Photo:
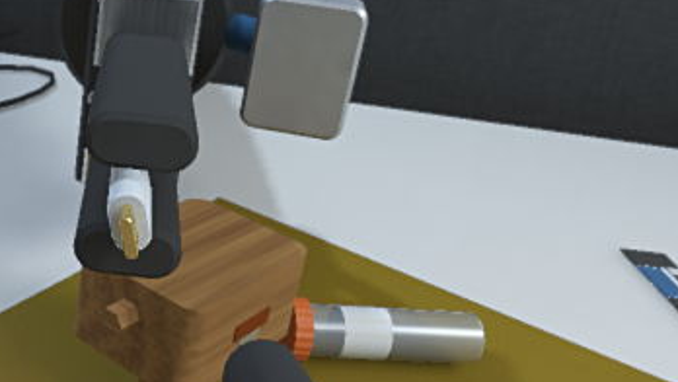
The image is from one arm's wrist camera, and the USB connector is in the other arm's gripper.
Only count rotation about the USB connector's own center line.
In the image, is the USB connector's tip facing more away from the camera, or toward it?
Toward
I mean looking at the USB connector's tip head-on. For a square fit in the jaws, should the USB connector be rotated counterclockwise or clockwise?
Clockwise
